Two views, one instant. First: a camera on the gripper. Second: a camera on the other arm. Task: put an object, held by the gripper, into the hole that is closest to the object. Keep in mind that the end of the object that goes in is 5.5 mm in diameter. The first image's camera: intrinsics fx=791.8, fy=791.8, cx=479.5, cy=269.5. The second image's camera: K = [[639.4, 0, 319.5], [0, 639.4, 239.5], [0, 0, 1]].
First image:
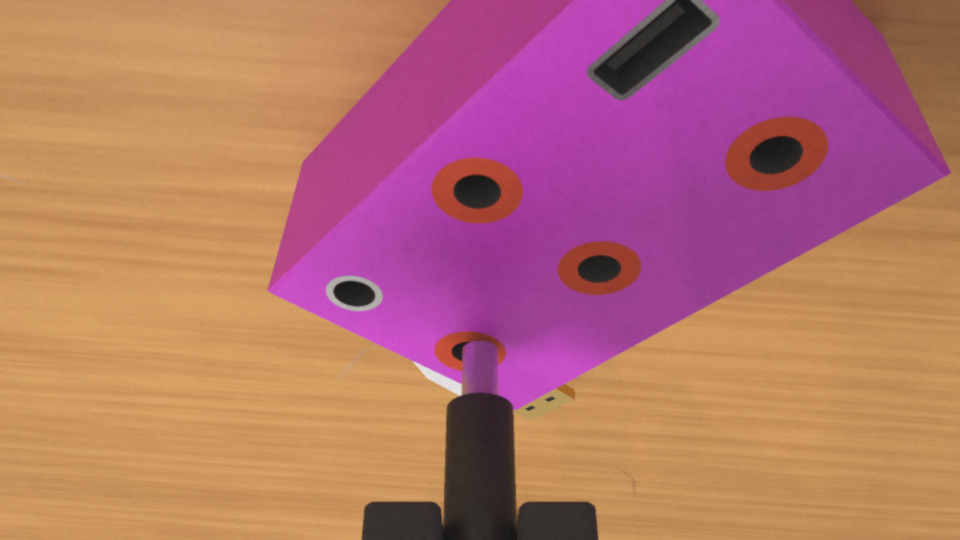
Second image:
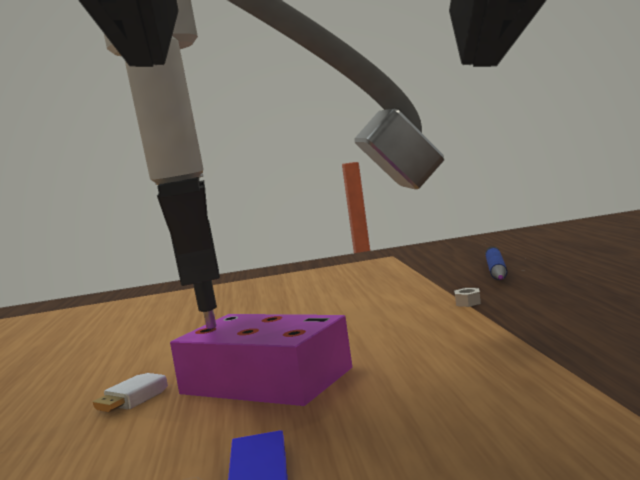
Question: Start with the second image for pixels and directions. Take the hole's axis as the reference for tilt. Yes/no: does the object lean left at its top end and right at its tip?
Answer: yes
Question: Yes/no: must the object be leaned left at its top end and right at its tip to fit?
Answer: no
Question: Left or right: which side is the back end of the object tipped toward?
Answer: Left
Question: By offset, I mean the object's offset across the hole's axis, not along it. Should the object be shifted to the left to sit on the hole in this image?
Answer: Yes
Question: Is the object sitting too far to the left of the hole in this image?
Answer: No
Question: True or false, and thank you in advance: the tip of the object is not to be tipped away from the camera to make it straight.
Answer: True
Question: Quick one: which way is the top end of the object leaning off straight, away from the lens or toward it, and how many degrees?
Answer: Toward the lens, 2°
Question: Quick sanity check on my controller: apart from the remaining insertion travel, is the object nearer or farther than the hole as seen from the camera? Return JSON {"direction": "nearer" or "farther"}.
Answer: {"direction": "nearer"}
